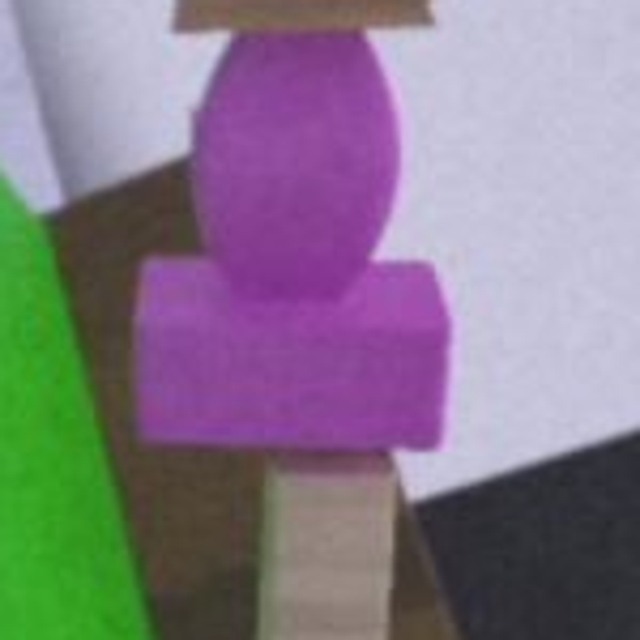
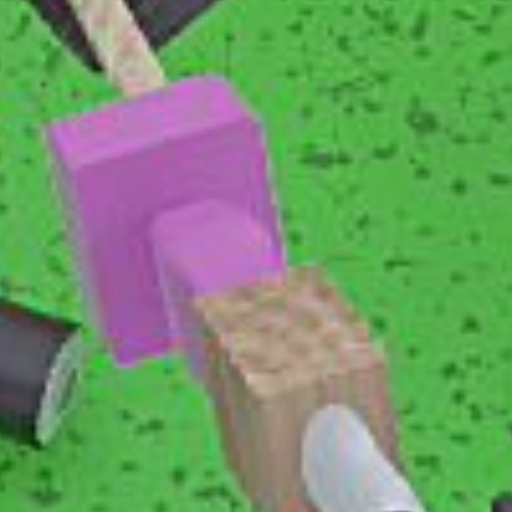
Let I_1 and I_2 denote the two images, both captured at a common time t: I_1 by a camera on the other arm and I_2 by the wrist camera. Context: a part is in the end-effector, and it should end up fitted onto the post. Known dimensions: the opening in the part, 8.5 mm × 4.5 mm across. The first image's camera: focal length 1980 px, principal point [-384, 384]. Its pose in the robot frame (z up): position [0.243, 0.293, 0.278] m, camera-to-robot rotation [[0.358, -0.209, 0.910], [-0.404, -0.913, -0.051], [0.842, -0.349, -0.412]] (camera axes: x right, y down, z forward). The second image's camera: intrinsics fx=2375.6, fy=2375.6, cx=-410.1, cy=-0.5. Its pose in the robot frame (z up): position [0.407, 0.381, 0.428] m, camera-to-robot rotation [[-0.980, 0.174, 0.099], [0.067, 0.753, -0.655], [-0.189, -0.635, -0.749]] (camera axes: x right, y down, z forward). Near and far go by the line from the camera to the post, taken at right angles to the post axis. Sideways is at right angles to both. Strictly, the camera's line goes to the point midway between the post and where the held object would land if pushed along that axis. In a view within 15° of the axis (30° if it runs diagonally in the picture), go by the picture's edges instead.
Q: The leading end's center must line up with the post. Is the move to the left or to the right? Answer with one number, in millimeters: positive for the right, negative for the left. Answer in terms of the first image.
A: 3.3

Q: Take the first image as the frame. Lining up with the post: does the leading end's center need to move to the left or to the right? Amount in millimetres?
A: 3.3 mm right

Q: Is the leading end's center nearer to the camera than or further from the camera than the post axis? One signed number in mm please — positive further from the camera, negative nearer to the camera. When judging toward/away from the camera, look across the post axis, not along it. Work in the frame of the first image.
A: 2.6

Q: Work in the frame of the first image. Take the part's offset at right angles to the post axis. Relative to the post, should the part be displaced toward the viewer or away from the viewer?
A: Toward the viewer

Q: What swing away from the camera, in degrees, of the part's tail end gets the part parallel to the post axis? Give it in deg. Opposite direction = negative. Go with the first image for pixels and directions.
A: 5

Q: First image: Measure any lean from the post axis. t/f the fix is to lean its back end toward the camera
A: false

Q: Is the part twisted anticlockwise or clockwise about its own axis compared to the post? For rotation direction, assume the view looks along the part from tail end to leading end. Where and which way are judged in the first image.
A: Clockwise

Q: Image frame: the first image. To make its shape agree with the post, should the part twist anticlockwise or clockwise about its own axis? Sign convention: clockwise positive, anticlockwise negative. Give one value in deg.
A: -9
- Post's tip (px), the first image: [330, 466]
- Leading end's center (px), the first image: [283, 406]
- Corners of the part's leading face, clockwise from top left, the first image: [142, 365], [424, 372], [445, 454], [132, 443]
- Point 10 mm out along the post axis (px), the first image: [337, 323]
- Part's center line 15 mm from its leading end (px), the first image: [291, 196]
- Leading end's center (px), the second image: [150, 193]
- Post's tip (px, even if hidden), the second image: [166, 135]
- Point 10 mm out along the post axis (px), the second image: [197, 193]
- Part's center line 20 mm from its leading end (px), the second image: [237, 318]
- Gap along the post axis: 3.3 mm
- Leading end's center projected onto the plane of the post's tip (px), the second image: [140, 174]
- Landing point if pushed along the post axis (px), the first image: [281, 452]
